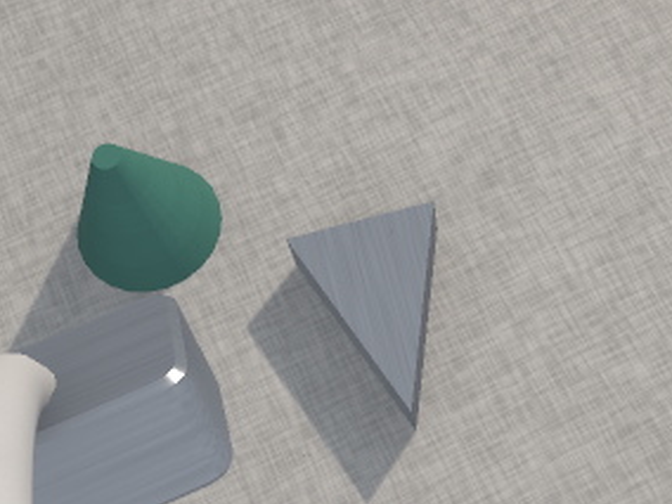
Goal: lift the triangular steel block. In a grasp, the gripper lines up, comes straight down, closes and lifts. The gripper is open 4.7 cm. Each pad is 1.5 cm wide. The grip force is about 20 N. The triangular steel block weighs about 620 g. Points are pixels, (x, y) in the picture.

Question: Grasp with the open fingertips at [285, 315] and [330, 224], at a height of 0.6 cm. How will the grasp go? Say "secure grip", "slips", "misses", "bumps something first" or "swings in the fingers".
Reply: slips
